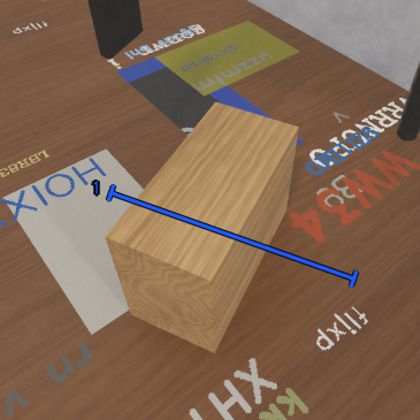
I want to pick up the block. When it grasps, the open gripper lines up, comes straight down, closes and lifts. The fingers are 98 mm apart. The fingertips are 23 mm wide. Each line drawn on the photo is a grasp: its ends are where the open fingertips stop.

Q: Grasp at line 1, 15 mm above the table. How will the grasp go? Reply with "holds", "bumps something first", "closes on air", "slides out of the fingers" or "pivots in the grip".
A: holds
